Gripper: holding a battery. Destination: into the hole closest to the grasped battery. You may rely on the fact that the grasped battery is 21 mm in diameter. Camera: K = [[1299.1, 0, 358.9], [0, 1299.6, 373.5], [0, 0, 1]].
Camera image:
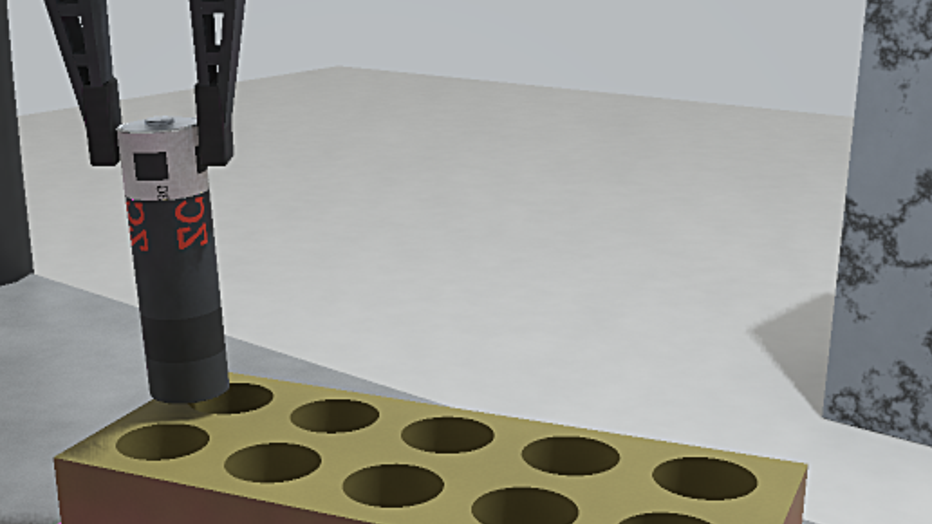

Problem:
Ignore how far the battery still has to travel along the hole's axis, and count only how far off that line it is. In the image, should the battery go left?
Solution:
No
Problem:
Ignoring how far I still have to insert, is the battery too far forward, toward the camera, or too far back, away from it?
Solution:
It's too far forward.
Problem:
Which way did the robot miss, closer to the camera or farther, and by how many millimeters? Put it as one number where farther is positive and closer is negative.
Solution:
-3.3 mm
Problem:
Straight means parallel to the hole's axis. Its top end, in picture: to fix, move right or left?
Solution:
right
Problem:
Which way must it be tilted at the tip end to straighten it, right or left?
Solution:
left
